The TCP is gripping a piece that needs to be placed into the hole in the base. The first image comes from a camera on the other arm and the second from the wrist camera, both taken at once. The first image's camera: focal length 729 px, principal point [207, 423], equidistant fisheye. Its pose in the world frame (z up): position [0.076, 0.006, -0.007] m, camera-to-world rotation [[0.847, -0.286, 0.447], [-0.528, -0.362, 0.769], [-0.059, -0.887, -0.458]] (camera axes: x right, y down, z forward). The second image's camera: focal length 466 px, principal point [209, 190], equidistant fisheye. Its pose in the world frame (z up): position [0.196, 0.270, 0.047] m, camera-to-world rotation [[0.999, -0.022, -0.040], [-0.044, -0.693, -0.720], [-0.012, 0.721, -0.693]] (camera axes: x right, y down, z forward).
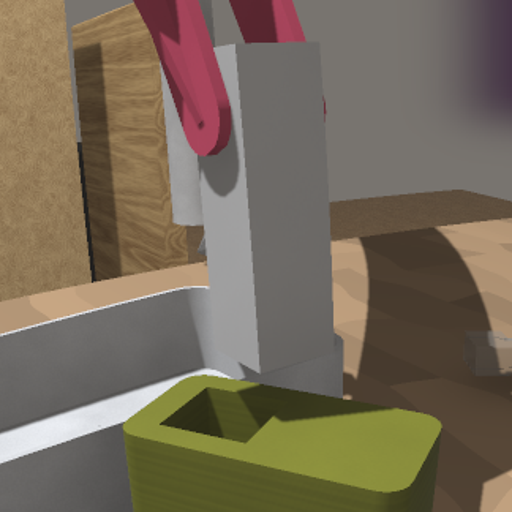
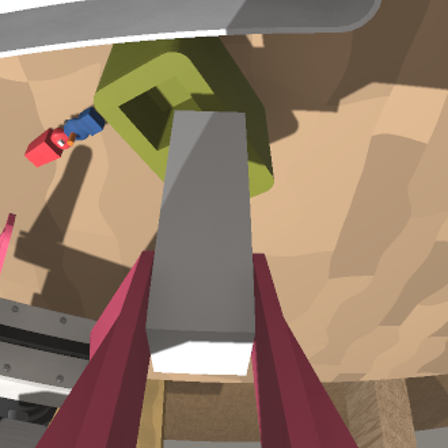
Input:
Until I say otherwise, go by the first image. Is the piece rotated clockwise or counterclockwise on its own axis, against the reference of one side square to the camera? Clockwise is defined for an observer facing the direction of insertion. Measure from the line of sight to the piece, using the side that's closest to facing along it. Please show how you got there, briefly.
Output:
Across its tip, its midline runs from [236, 360] to [308, 340]
Square to the camera, that would run from [230, 352] to [316, 348]
So it's rolled about 32° counterclockwise
Answer: counterclockwise
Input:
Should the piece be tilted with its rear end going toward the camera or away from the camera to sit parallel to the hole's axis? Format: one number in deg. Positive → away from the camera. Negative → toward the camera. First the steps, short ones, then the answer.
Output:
If it were straight, the piece would be seen about 68° from end-on
It's seen about 69° from end-on
Its rear end leans 69 - 68 = 1° away from the camera, so its tip points toward the camera
Answer: -1
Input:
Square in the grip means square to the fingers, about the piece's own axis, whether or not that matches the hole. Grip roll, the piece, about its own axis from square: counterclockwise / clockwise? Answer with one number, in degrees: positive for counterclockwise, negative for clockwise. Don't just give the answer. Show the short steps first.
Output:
Across its tip, its midline runs from [236, 360] to [308, 340]
Square in the fingers, that would run from [236, 360] to [308, 340]
So it's rolled about 0°
Answer: 0
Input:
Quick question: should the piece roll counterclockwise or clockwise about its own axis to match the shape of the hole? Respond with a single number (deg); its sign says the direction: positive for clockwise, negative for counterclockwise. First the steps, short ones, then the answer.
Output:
Across its tip, its midline runs from [236, 360] to [308, 340]
Matched to the hole, that would run from [254, 365] to [291, 336]
So it's rolled about 32° clockwise
Answer: -32
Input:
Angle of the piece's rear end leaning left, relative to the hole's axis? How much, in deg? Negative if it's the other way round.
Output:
2
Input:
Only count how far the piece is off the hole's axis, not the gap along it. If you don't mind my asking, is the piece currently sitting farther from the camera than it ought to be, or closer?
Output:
farther
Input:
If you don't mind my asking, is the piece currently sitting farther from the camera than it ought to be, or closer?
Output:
farther
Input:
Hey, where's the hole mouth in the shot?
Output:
[224, 412]
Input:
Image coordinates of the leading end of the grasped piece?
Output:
[273, 350]
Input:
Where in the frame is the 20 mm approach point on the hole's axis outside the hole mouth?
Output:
[221, 346]
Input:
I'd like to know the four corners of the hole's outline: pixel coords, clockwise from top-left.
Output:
[158, 424], [207, 386], [288, 401], [245, 443]
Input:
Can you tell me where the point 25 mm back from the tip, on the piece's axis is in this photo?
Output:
[268, 265]
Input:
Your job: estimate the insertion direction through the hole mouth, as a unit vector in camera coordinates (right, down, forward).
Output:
[0.06, 0.89, 0.46]
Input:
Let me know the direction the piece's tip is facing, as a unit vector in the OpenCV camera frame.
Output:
[0.09, 0.90, 0.44]
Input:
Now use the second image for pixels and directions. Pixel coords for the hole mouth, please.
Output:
[165, 115]
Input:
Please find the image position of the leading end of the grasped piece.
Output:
[209, 139]
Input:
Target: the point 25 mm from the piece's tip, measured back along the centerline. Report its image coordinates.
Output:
[207, 186]
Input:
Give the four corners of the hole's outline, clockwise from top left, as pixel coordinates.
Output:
[117, 106], [175, 75], [212, 125], [157, 151]
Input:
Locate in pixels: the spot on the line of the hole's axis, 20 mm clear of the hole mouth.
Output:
[161, 149]
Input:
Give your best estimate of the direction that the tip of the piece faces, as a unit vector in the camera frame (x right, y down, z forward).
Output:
[0.03, -0.70, 0.72]
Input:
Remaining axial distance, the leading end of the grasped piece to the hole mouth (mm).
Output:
14.7 mm
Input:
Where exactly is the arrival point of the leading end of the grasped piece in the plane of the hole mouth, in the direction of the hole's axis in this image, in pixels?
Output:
[209, 115]
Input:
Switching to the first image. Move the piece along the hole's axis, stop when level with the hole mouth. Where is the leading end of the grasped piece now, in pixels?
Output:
[274, 396]
